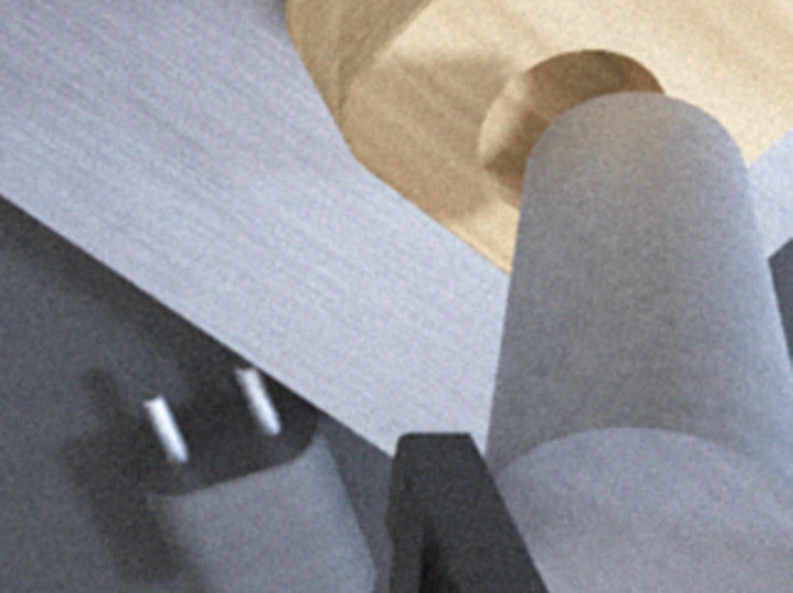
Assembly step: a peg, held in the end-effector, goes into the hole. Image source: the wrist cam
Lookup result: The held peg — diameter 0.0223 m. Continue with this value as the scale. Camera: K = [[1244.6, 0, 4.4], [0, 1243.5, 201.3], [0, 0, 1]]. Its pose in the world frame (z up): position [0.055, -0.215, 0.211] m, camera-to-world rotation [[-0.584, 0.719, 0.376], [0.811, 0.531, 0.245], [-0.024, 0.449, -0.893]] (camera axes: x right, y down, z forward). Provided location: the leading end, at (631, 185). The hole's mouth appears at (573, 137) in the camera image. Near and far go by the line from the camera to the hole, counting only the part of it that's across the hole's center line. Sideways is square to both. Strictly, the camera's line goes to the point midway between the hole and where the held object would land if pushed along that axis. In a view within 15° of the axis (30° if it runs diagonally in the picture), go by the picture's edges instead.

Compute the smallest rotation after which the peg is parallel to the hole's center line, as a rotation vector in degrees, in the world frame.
[-18, -13, 0]

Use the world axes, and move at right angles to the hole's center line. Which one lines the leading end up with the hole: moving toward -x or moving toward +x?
+x

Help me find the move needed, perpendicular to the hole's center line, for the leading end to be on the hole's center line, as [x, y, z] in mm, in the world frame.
[0.8, -1.2, 0.0]

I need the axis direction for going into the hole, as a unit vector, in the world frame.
[0.00, 0.00, -1.00]

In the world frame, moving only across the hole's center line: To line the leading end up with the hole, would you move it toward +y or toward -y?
-y

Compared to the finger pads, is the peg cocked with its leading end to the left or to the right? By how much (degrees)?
Right, 22 deg

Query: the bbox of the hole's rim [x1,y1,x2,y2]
[479, 49, 670, 219]

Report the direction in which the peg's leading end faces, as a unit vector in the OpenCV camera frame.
[0.40, -0.42, 0.82]

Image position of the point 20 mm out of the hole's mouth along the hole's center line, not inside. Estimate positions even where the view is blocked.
(645, 212)

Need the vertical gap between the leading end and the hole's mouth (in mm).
13.3 mm

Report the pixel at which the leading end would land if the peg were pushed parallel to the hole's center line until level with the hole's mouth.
(585, 137)
